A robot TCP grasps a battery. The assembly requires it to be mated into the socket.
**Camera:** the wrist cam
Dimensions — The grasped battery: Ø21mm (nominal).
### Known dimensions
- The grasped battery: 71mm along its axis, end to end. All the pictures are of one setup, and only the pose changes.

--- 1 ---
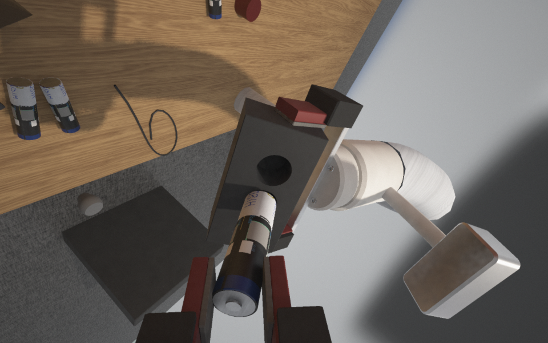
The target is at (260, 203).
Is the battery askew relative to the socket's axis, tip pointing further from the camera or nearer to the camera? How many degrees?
1° further

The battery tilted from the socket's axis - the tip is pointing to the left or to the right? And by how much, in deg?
12° right

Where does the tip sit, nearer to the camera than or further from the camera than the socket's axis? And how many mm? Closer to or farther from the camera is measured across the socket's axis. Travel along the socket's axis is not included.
3 mm nearer

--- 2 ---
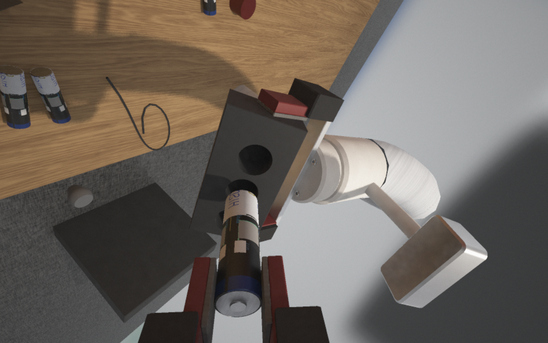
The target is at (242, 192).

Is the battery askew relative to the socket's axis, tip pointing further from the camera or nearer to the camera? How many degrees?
0°

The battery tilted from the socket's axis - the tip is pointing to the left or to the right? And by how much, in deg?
0°

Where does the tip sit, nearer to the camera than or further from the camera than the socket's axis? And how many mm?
0 mm

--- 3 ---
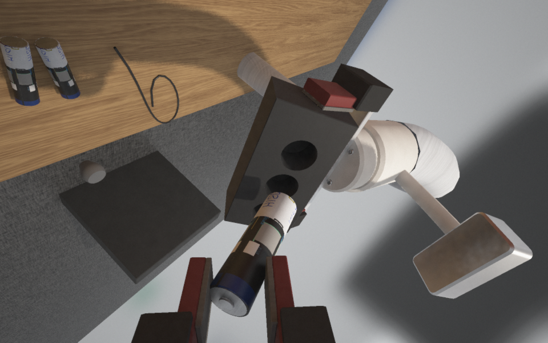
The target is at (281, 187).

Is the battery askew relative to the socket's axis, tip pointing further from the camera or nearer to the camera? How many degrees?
10° further

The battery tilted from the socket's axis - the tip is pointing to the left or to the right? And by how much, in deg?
25° right

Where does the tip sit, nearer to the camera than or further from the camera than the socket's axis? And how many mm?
5 mm further

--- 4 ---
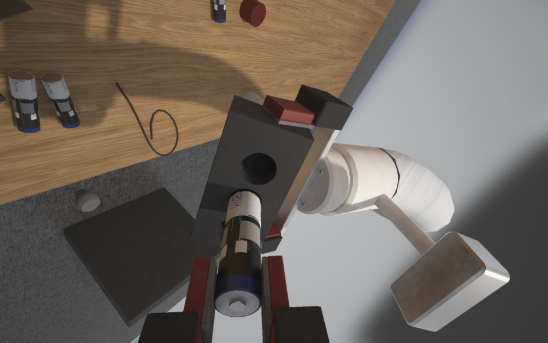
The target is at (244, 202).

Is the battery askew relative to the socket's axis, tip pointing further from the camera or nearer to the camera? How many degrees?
0°

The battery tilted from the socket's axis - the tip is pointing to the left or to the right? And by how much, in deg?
0°

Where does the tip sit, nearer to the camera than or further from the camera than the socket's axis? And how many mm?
0 mm

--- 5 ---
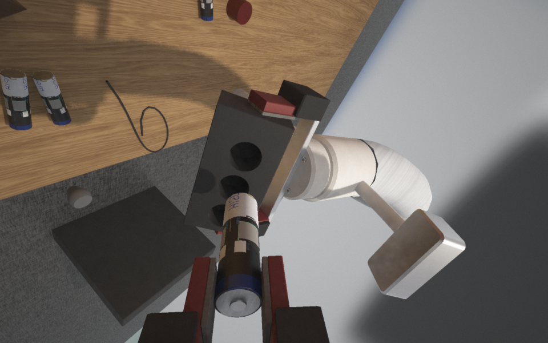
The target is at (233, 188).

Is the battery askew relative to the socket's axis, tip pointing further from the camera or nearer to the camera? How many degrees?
2° further

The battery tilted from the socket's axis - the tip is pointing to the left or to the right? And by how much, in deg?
0°

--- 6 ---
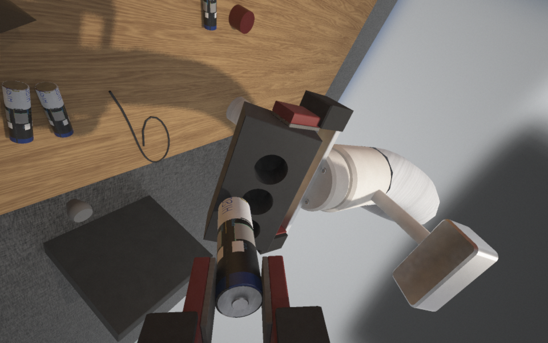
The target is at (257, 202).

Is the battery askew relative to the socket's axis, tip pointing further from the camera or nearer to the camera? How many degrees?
4° further

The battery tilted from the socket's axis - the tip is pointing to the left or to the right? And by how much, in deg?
3° left

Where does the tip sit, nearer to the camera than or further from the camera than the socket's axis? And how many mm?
1 mm nearer

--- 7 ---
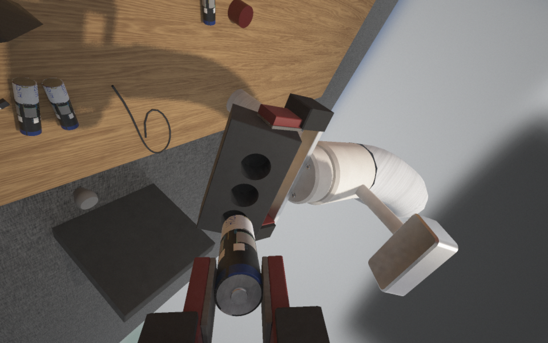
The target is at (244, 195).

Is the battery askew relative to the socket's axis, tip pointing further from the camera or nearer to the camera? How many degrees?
22° further

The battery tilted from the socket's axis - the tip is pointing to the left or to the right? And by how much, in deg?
2° left

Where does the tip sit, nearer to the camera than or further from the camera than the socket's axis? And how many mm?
4 mm further

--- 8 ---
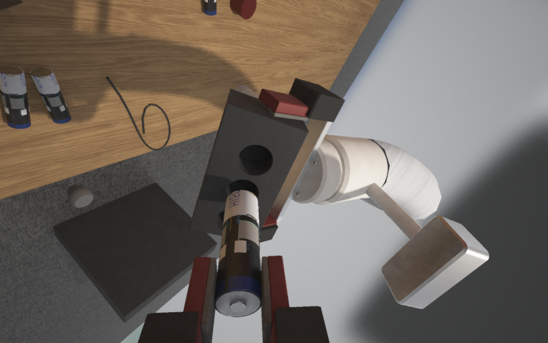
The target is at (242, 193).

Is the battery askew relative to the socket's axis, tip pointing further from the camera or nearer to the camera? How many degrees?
0°

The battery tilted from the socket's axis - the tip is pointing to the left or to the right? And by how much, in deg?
0°

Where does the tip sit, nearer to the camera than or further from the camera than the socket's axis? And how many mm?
0 mm
